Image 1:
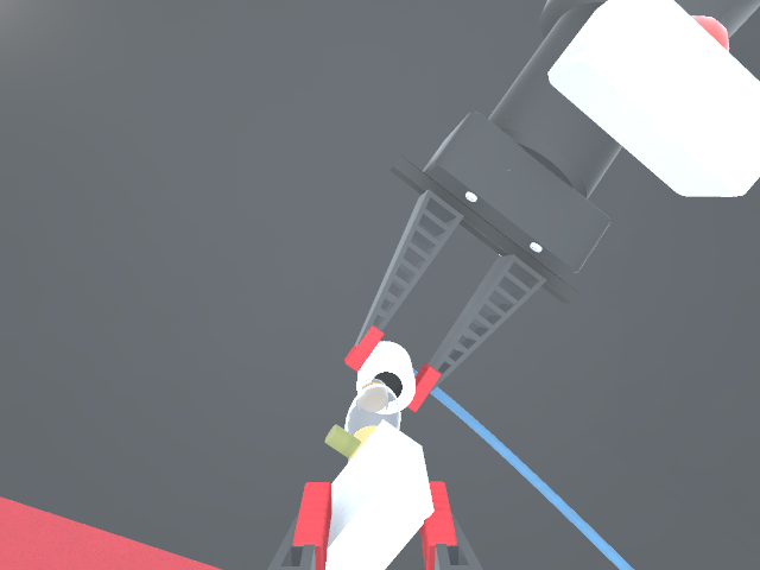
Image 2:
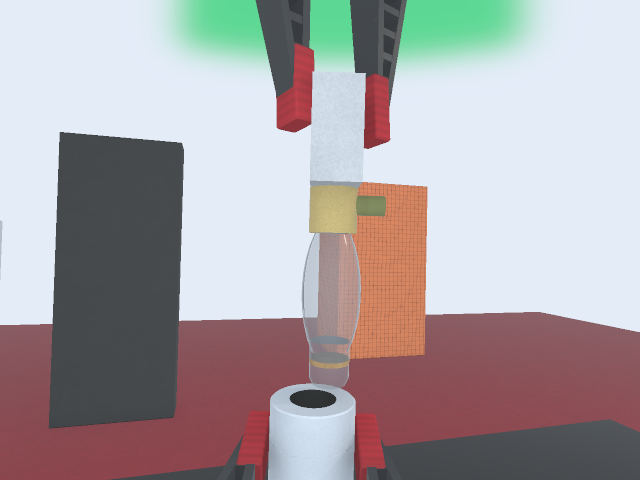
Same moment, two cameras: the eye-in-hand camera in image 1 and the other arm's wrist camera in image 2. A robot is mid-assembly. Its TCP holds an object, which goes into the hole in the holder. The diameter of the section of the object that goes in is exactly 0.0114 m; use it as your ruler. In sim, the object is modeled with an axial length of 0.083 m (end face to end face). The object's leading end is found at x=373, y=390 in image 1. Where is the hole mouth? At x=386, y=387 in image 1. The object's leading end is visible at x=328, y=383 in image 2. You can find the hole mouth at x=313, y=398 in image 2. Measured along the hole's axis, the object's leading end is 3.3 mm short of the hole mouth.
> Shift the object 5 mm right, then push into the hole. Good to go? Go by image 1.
Yes. It's already straight, so go ahead.
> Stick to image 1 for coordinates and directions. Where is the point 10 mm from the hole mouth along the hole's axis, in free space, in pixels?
x=386, y=397
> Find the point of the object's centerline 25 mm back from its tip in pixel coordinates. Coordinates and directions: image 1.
x=372, y=419
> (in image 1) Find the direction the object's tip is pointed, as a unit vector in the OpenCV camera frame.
[-0.01, -0.18, 0.98]
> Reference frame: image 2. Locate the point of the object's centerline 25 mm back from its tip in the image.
x=330, y=295
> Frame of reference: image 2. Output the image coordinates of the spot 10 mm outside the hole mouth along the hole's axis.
x=314, y=362
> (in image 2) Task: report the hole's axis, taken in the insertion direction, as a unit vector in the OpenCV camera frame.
[-0.03, 1.00, 0.00]
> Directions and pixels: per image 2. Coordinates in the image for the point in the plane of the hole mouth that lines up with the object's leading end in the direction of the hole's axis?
x=328, y=394
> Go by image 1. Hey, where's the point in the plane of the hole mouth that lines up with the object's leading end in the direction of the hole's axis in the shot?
x=373, y=386
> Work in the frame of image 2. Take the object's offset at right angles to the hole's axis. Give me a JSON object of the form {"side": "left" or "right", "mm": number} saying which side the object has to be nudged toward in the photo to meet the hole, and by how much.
{"side": "left", "mm": 4}
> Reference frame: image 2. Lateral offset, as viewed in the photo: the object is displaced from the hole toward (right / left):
Right
